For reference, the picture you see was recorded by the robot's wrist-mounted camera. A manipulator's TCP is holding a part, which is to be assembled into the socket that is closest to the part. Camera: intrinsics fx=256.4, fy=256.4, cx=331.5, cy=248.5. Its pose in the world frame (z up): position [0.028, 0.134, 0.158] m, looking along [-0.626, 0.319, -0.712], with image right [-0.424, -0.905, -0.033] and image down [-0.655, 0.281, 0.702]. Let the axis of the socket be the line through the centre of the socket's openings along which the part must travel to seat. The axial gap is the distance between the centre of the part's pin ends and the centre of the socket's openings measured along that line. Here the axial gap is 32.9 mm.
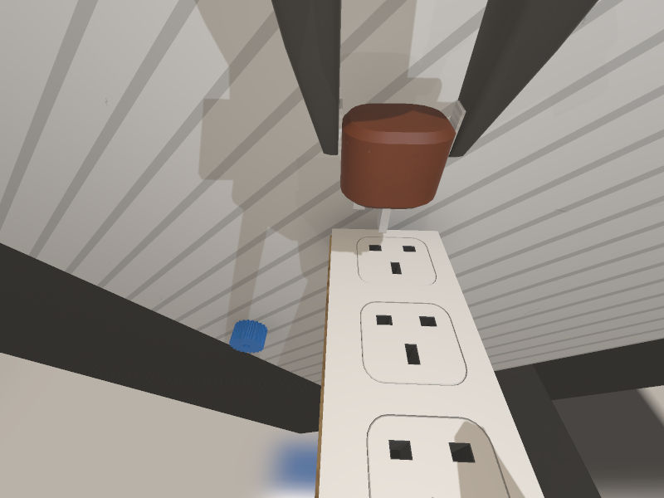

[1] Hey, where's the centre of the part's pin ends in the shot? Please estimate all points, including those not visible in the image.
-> (380, 218)
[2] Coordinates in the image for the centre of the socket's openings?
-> (394, 258)
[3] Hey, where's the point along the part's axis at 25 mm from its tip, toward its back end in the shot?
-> (387, 176)
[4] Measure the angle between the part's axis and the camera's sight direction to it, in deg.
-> 53
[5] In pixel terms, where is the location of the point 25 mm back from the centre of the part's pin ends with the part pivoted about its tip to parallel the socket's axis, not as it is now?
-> (387, 176)
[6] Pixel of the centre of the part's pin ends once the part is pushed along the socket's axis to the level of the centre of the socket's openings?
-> (372, 261)
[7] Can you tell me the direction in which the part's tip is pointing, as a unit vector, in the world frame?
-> [-0.90, 0.43, 0.00]
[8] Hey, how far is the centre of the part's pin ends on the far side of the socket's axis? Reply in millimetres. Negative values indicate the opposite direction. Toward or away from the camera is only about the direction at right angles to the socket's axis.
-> -5.6
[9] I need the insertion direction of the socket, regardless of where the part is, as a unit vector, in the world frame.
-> [-0.90, 0.43, 0.00]
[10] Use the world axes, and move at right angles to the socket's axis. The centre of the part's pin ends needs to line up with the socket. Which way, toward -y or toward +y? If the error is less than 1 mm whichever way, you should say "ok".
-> -y
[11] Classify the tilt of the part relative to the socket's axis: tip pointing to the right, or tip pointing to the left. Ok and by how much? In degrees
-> 0°
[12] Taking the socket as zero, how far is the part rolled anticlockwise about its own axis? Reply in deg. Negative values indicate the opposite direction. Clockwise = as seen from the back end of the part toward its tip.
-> 0
